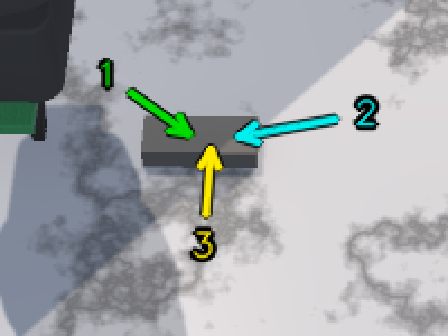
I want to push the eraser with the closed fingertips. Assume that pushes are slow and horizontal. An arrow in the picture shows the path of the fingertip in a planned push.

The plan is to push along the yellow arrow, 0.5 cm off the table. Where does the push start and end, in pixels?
From (205, 214) to (211, 149)

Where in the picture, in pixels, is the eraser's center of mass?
(200, 141)

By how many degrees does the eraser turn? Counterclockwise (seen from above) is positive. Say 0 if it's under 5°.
18
